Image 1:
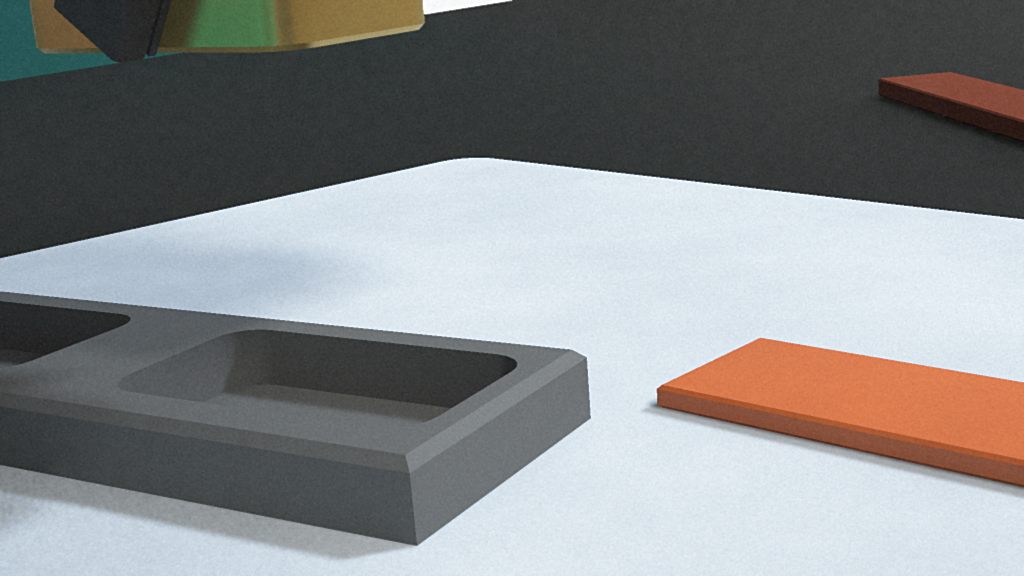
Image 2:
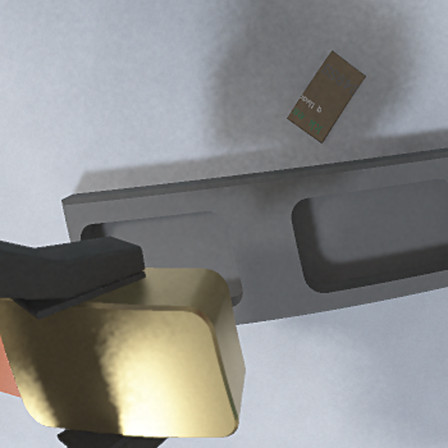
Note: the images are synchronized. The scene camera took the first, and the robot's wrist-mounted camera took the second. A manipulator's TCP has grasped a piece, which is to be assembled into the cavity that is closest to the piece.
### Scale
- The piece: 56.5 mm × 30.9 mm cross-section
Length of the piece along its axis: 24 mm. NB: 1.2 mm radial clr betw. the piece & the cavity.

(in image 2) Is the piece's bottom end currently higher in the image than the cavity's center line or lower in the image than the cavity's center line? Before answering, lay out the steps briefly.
Leading end at [135, 327], cavity at [158, 267]
Gap along the axis ≈ 51.0 mm
Pushed straight in, it lands at [178, 262]
Its miss has a component of 5.4 px toward the top of the picture
Scale that way ≈ 2.98 px/mm
Offset = 5.4 / 2.98 = 1.8 mm
Answer: Higher
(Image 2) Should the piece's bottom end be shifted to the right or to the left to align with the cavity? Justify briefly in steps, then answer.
Leading end at [135, 327], cavity at [158, 267]
Gap along the axis ≈ 51.0 mm
Pushed straight in, it lands at [178, 262]
Its miss has a component of 21.4 px to the right
Scale that way ≈ 2.59 px/mm
Offset = 21.4 / 2.59 = 8.3 mm
Answer: Left
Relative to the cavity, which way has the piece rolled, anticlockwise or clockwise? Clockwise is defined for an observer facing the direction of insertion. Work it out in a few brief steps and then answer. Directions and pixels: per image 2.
Across its leading end, its midline runs from [48, 321] to [234, 328]
Matched to the cavity, that would run from [52, 332] to [231, 316]
So it's rolled about 6° clockwise
Answer: Clockwise
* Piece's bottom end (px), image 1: [226, 40]
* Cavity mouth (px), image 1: [314, 372]
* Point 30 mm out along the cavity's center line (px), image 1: [292, 181]
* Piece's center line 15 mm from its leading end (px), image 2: [118, 355]
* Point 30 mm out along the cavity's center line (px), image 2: [132, 301]
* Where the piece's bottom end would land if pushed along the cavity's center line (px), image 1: [268, 369]
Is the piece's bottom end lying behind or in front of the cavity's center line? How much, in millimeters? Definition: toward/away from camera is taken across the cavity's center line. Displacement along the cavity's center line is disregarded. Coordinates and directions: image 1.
Behind, 4.7 mm
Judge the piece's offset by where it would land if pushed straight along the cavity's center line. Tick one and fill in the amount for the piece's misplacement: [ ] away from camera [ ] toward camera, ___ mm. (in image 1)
Away from camera, 4.7 mm
